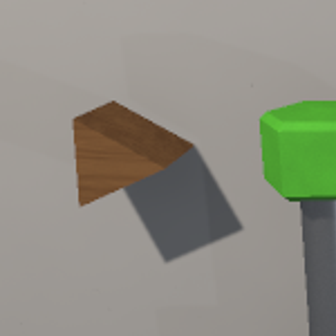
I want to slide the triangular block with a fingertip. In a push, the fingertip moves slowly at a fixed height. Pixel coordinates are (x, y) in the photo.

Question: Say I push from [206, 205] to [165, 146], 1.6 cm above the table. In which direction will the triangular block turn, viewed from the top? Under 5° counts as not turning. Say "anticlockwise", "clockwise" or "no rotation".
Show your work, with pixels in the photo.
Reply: In the photo, it goes mostly up.
The center of mass is at [125, 153].
The push's line passes right of the center of mass.
Pushing up, right of the center of mass, turns it counterclockwise.
Answer: anticlockwise
